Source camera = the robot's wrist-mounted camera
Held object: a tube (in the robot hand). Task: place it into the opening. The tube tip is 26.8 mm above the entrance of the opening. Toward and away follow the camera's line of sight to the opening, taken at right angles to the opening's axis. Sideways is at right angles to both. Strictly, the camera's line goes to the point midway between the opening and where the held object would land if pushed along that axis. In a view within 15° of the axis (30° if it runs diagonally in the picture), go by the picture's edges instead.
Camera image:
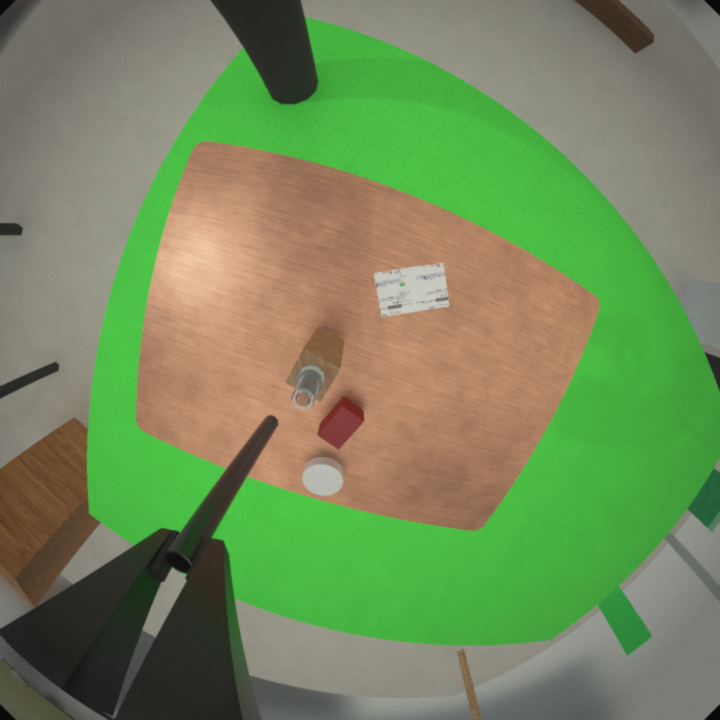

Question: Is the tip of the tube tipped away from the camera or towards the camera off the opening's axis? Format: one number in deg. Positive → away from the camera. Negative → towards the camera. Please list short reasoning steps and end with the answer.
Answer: If it were straight, the tube would be seen about 31° from end-on
It's seen about 25° from end-on
Its back end leans 31 - 25 = 6° towards the camera, so its tip points away from the camera
Final answer: 6

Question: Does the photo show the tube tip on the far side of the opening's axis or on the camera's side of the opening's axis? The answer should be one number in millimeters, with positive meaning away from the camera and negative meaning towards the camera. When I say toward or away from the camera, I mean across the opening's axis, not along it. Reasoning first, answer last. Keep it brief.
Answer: Tip at (271, 422), opening at (302, 399)
Gap along the axis ≈ 26.8 mm
Pushed straight in, it lands at (279, 405)
Its miss has a component of 15.5 px away from the camera
Scale that way ≈ 1.24 px/mm
Offset = 15.5 / 1.24 = 12.5 mm
Final answer: 12.5
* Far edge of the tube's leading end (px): (268, 428)
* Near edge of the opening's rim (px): (305, 393)
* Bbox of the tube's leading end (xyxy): [263, 415, 278, 429]
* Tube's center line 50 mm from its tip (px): (247, 456)
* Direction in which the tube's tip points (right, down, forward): [-0.03, -0.16, 0.99]
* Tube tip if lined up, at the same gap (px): (296, 415)
